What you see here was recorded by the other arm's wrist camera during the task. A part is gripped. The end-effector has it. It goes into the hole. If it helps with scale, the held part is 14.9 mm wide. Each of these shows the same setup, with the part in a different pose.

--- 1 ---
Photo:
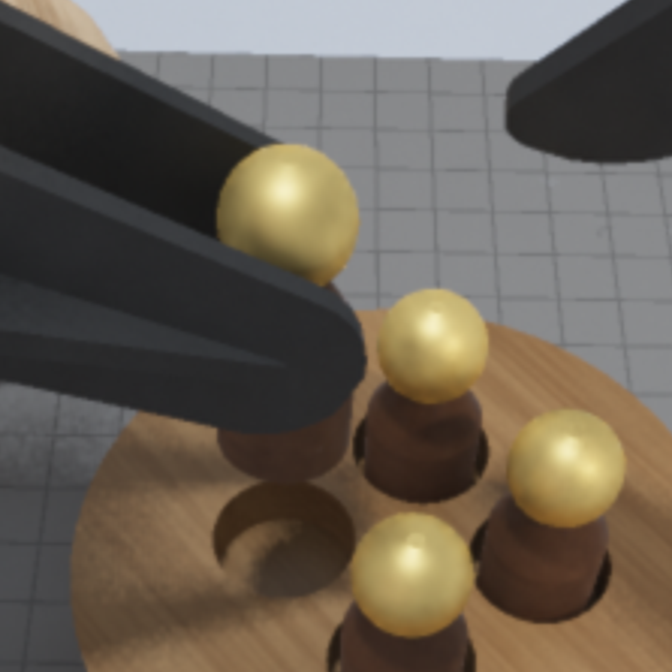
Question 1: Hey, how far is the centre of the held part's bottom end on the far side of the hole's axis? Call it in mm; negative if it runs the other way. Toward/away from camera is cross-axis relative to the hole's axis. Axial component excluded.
-1.8
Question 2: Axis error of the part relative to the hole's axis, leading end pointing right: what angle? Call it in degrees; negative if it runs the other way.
-2
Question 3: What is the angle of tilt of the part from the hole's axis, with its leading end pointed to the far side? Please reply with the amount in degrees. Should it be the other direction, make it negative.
-6
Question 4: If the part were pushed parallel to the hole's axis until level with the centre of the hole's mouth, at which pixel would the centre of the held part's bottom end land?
[287, 549]
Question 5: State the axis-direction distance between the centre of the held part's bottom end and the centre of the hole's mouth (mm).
22.4

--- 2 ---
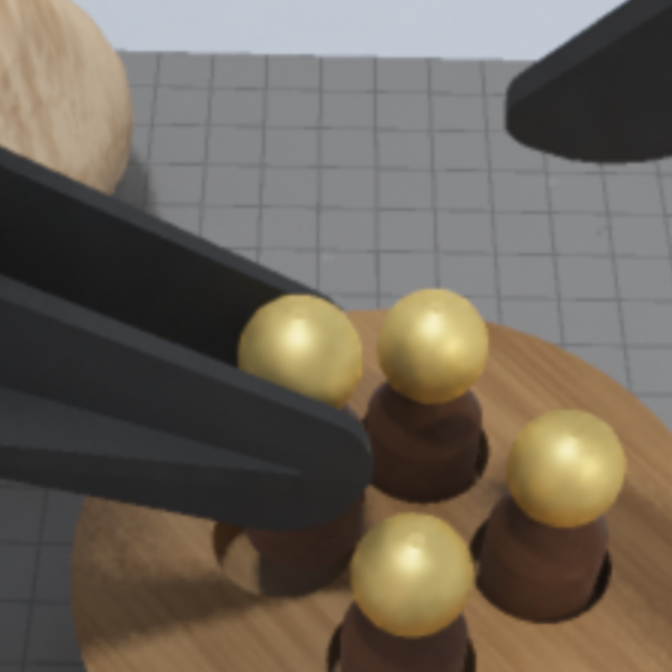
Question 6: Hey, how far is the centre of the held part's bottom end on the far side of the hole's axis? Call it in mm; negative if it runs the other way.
0.0
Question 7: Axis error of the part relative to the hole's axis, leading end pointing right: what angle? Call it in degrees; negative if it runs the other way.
0
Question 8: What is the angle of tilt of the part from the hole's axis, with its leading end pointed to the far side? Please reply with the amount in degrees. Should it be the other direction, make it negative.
-3
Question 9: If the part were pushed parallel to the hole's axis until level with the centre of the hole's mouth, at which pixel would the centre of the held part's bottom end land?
[303, 536]
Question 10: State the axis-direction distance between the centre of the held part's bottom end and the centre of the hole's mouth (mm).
3.0

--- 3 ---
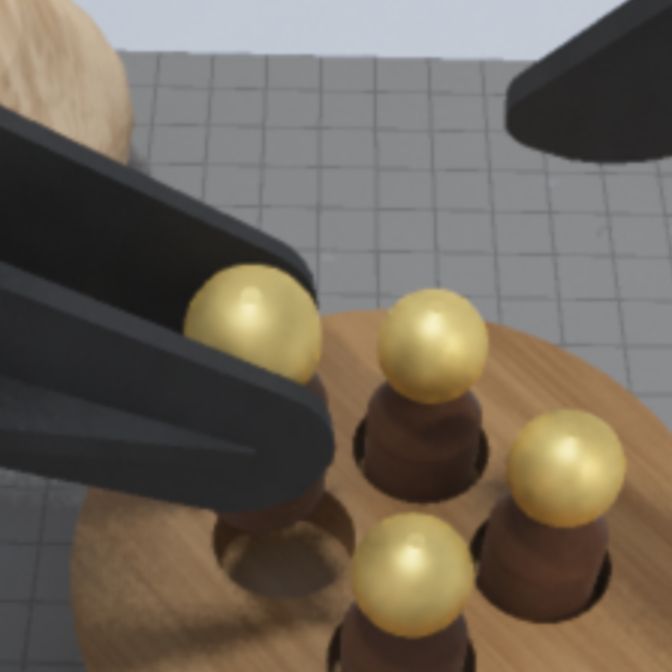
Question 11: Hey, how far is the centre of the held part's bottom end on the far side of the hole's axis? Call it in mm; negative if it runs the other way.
-1.3
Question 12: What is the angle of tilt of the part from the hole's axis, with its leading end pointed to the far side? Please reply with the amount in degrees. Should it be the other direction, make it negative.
9
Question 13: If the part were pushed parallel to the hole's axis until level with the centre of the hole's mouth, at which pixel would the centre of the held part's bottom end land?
[266, 547]
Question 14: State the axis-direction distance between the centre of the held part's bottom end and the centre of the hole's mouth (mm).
14.7

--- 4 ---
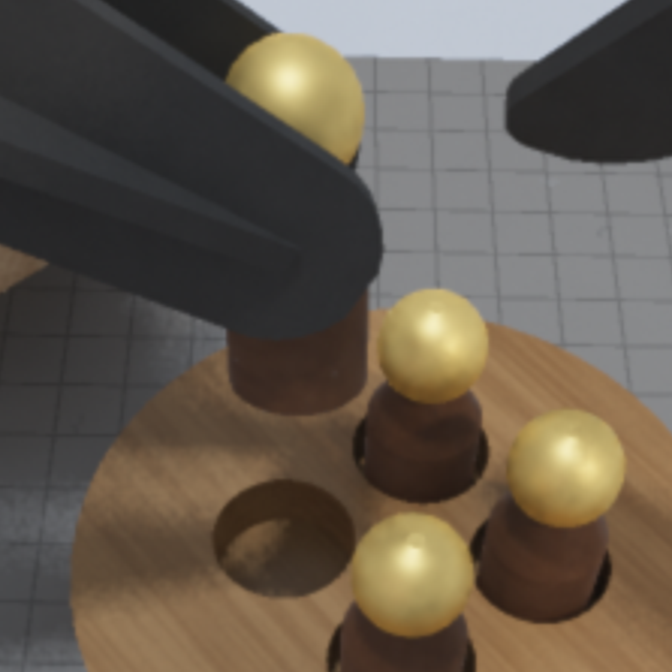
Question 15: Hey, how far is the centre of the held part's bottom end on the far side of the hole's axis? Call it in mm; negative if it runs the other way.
0.3
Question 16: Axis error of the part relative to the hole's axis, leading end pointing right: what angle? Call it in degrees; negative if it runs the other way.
0
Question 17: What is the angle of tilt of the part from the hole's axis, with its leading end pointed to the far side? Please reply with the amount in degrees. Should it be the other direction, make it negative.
-17
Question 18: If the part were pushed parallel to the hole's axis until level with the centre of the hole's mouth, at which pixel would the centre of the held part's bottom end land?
[300, 535]
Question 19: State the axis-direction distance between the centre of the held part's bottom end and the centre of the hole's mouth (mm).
29.5

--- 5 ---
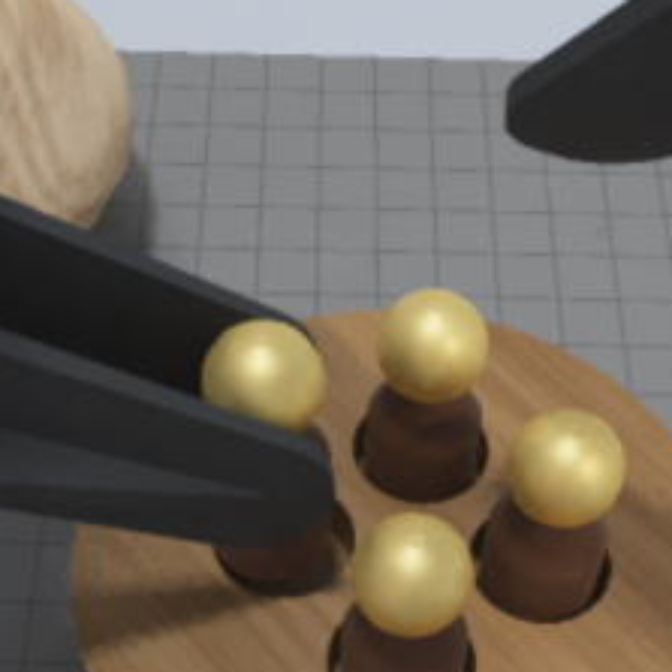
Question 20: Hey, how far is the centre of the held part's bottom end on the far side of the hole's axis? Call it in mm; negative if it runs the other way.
0.5
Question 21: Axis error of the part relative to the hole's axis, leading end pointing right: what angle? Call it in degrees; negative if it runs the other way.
0
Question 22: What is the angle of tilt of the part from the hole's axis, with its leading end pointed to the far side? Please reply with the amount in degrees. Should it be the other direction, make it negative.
0
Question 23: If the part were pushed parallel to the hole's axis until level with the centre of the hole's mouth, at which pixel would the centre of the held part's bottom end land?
[271, 534]
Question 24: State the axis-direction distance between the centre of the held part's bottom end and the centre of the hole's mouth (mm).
0.3

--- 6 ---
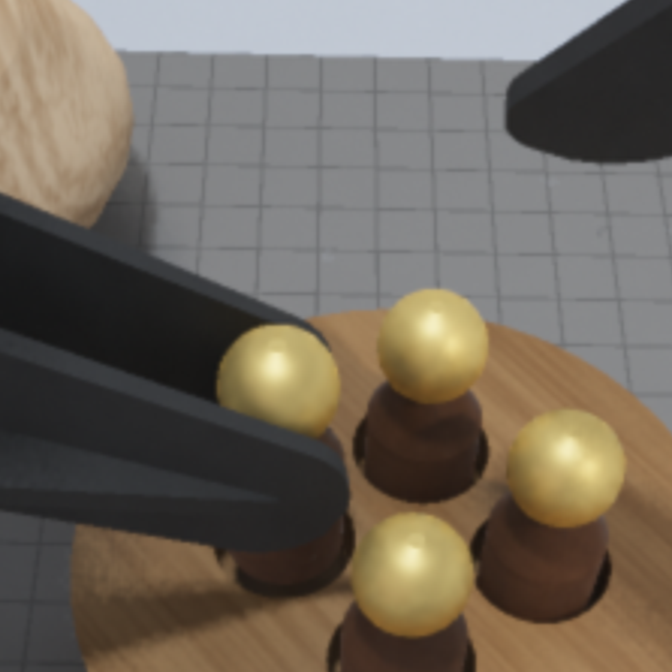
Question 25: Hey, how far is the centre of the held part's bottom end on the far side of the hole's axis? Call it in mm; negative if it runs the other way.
0.0
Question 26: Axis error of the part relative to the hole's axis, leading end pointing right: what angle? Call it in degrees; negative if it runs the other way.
0
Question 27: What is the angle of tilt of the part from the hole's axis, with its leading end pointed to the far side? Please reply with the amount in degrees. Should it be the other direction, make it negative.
0
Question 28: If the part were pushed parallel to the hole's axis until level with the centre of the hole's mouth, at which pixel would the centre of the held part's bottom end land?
[284, 537]
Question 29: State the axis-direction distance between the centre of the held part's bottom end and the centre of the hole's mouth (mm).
0.2

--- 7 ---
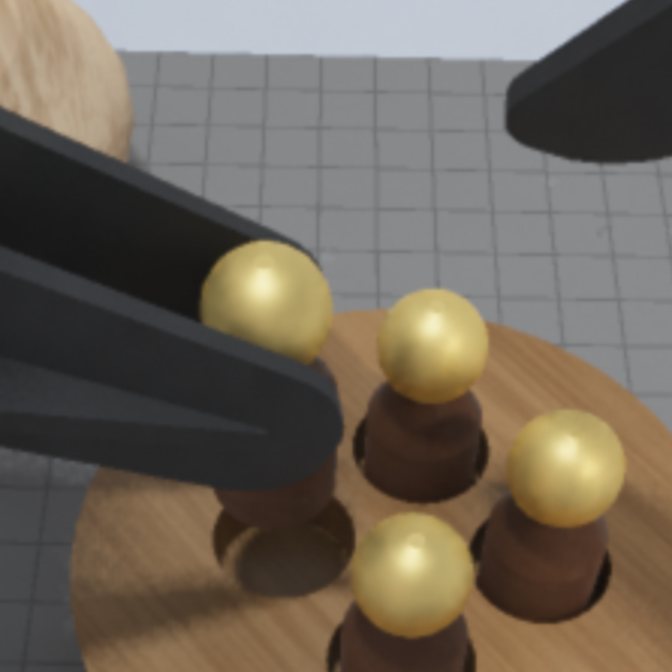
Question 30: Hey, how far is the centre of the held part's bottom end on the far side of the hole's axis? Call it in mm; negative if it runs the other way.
0.6
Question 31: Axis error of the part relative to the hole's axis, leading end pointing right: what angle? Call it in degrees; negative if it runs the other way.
0
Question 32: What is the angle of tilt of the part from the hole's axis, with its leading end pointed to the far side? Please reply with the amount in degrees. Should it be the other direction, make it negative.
0
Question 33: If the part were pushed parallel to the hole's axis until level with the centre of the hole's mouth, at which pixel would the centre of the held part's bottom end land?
[276, 533]
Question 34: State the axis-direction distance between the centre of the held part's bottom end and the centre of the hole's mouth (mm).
11.2

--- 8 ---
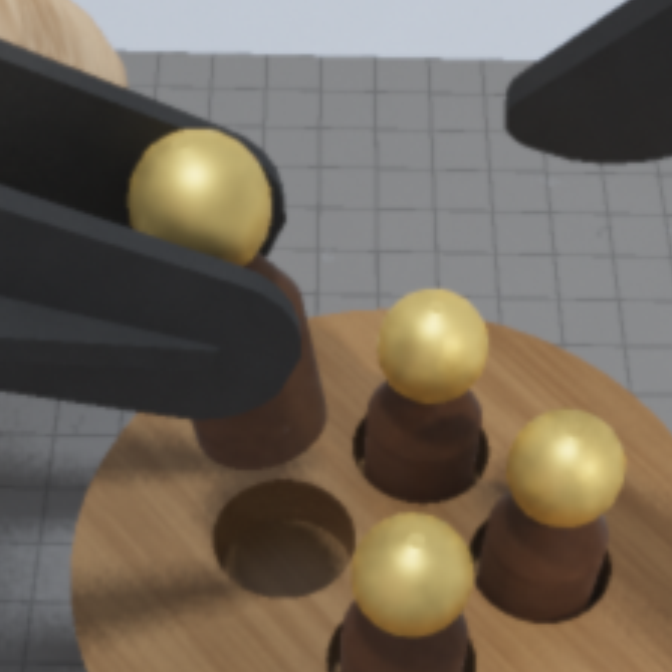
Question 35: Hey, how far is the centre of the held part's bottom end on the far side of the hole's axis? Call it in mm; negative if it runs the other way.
-0.5
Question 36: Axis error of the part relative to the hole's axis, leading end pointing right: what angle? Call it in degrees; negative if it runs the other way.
10
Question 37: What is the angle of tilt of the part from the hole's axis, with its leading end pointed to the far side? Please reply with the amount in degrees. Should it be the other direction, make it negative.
-8
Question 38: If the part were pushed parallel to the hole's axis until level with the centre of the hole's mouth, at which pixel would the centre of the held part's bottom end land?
[268, 541]
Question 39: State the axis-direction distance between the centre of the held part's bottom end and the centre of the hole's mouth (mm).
23.1
